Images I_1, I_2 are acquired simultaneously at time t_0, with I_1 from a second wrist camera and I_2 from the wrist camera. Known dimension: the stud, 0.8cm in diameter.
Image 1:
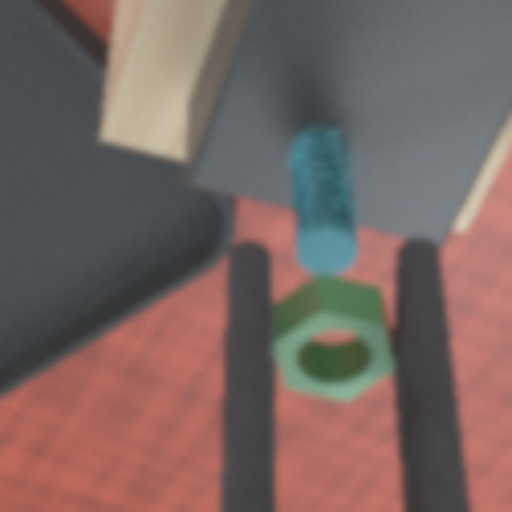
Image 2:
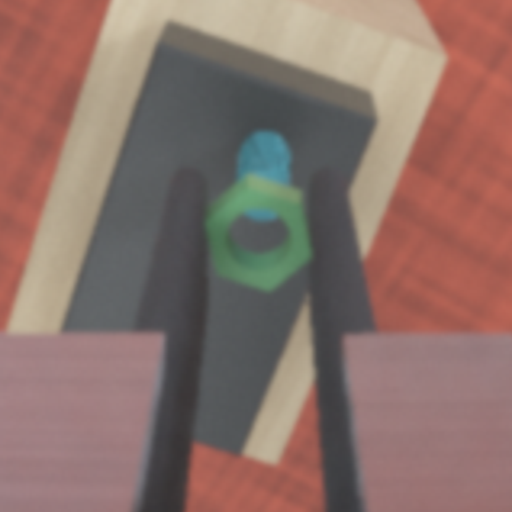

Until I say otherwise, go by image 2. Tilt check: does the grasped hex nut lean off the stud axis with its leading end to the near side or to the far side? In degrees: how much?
2° to the far side
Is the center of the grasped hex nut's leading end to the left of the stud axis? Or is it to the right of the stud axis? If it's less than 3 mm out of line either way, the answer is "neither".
neither
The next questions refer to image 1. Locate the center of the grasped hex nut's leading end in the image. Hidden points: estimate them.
(332, 316)
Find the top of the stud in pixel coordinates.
(327, 253)
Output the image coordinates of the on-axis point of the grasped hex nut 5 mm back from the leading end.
(333, 346)
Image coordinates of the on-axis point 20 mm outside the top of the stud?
(335, 366)
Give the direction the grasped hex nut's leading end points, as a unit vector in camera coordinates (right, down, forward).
[-0.03, -0.68, 0.74]
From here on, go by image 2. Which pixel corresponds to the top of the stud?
(261, 196)
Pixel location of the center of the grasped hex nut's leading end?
(259, 224)
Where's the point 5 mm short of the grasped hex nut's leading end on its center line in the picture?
(258, 235)
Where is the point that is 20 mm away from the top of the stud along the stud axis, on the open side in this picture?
(257, 245)
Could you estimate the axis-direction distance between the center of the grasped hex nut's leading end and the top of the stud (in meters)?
0.0116
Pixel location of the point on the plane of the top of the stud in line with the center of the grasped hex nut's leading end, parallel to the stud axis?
(261, 196)
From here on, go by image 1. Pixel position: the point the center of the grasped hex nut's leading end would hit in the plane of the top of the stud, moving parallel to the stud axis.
(327, 252)
